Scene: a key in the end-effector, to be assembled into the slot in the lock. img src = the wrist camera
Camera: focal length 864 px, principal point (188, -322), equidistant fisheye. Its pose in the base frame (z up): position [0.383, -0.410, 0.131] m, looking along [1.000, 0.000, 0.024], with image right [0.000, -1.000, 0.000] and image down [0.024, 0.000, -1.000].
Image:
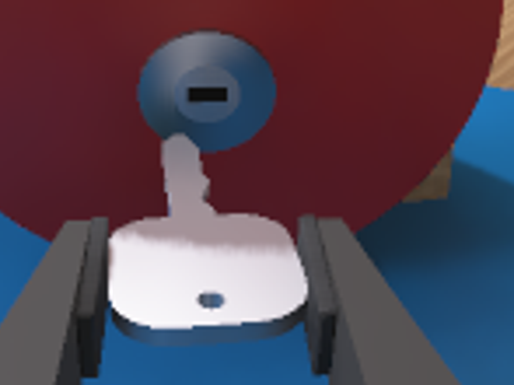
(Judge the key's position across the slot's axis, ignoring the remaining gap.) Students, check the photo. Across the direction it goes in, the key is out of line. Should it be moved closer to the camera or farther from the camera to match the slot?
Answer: Closer
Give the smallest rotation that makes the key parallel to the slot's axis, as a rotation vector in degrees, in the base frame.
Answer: [0, 0, -5]
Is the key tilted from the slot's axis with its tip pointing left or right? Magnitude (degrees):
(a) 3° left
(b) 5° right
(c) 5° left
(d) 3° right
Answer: c
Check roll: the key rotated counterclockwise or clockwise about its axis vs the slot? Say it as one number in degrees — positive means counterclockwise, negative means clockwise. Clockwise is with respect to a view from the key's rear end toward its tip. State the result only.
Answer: 0
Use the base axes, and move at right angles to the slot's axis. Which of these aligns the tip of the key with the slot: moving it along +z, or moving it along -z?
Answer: +z
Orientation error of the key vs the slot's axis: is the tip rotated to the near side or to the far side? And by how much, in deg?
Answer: 0°
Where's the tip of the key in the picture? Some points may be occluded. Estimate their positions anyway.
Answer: (179, 141)
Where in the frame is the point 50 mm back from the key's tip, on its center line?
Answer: (209, 303)
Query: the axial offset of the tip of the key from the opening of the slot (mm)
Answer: 9.9 mm
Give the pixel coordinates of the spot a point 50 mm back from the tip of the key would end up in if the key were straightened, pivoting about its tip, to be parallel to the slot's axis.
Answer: (176, 304)
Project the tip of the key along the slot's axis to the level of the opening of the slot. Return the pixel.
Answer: (180, 117)
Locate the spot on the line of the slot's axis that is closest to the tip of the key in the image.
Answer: (208, 116)
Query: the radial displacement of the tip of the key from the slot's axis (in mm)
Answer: 7.6 mm
